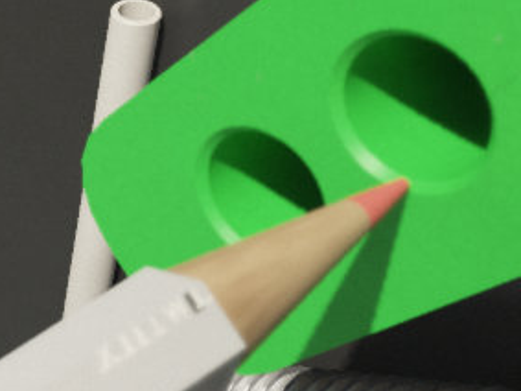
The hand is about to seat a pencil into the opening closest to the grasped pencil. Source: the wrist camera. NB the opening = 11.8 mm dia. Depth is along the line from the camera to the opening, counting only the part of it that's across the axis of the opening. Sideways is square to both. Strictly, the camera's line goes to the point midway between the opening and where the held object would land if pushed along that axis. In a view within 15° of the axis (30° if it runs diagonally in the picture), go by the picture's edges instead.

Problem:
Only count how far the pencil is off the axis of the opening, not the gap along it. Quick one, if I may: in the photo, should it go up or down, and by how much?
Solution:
Up, 4.3 mm
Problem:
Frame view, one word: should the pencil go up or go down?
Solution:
up
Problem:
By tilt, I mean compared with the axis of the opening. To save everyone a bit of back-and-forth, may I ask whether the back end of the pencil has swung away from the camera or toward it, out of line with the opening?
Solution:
Away
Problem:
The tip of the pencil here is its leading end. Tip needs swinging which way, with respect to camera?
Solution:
Away from the camera.
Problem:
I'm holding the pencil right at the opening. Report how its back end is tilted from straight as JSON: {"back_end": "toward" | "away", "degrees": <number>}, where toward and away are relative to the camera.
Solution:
{"back_end": "away", "degrees": 3}
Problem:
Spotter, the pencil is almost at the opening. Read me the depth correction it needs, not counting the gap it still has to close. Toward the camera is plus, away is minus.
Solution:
+4.2 mm
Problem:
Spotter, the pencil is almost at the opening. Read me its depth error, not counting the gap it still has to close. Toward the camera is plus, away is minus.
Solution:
-4.2 mm
